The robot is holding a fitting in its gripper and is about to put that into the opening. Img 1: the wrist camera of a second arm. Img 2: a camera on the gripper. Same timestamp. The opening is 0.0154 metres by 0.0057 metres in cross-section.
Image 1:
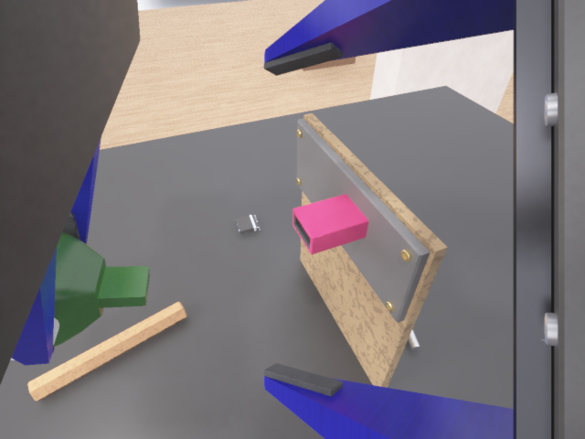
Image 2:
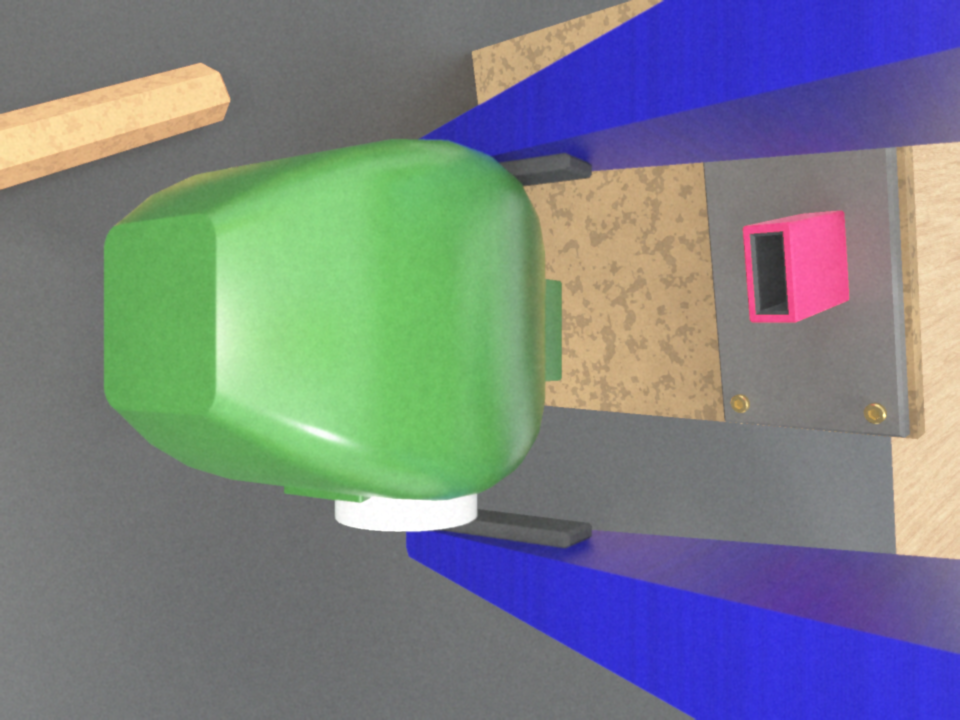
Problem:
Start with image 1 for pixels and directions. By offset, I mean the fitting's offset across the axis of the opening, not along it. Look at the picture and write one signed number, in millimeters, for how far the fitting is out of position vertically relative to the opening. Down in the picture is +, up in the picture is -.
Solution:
+2.8 mm
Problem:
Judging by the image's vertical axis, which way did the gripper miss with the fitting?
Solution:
Down
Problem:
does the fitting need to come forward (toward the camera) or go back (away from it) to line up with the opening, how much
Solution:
forward, 3.9 mm
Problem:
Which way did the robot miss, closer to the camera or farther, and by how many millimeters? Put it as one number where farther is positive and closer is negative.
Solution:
+3.9 mm
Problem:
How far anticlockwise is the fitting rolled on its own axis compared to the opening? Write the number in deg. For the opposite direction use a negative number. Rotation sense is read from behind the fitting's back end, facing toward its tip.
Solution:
0
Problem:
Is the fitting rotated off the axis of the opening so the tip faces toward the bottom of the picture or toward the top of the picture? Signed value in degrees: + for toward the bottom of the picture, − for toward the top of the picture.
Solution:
+16
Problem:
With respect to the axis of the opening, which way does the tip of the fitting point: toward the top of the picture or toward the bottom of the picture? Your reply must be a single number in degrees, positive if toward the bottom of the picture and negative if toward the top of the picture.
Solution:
+16
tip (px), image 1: [147, 285]
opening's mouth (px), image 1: [301, 231]
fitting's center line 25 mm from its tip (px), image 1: [74, 287]
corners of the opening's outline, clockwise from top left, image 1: [294, 215], [309, 238], [309, 248], [294, 224]
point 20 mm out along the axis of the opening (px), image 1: [257, 244]
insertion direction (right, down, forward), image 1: [0.92, -0.26, 0.29]
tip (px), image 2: [547, 331]
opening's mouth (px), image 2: [769, 273]
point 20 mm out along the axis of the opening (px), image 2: [719, 289]
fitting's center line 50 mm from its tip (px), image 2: [316, 322]
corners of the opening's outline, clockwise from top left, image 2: [753, 236], [780, 234], [785, 311], [758, 311]
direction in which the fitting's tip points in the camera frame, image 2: [0.56, 0.00, 0.83]
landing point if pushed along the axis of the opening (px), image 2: [747, 272]
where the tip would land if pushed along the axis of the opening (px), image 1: [300, 238]
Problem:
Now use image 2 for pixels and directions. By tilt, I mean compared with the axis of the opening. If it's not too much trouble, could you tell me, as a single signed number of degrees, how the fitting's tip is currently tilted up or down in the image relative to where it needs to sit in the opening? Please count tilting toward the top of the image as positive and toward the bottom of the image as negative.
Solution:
-9°
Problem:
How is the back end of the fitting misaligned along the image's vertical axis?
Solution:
Tilted up
